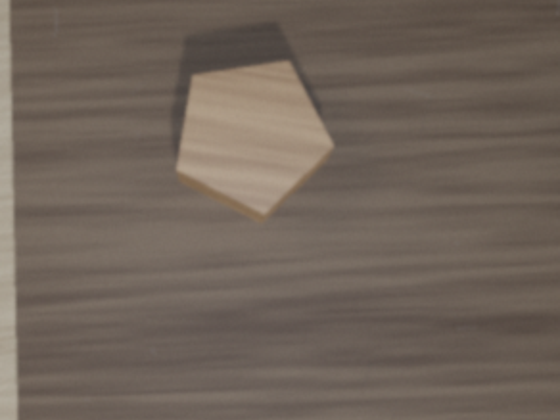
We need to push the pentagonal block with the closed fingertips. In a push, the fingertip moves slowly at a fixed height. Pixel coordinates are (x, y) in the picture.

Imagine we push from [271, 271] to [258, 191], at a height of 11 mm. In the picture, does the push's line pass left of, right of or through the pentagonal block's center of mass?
Through it

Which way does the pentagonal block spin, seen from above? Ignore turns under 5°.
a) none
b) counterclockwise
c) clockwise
a
